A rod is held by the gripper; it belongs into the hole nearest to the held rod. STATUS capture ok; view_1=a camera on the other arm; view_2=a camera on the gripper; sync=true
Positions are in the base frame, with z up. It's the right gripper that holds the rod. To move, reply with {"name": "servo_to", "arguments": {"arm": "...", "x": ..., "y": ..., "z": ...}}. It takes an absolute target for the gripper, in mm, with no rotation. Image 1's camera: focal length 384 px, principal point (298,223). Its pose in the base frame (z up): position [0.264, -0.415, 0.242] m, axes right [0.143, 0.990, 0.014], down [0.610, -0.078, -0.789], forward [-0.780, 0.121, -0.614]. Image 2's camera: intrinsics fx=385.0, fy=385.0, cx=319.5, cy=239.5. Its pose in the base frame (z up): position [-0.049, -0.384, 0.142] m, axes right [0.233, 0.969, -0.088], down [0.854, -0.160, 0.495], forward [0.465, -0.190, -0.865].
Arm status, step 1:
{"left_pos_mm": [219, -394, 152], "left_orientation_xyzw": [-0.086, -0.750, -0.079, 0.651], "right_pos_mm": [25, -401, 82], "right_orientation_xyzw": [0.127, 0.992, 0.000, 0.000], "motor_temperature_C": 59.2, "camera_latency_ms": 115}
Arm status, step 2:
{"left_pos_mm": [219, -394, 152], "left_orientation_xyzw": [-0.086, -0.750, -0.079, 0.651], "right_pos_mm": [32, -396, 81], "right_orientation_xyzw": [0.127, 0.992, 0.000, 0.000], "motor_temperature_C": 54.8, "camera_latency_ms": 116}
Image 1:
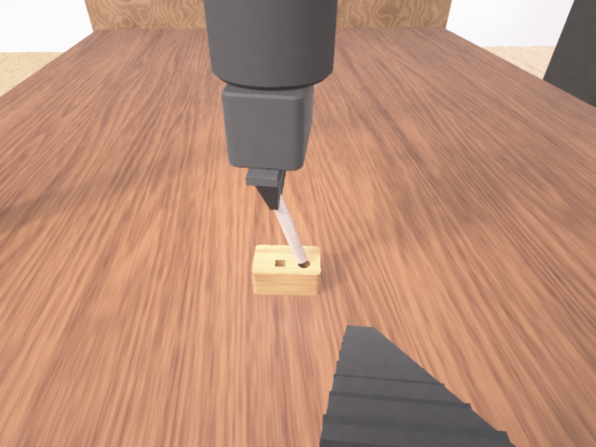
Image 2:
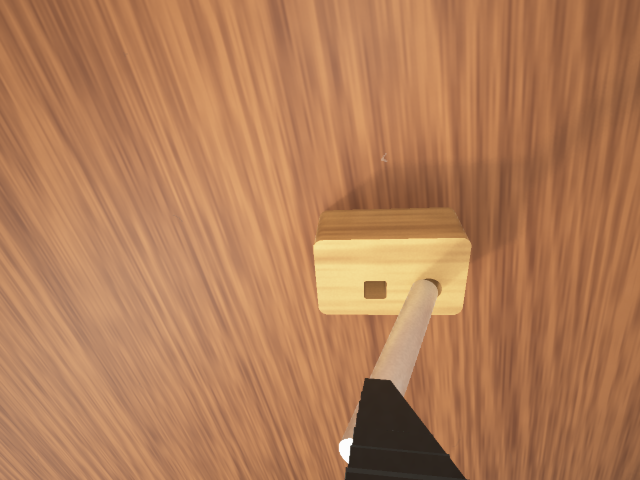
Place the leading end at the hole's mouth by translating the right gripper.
{"name": "servo_to", "arguments": {"arm": "right", "x": 34, "y": -395, "z": 78}}
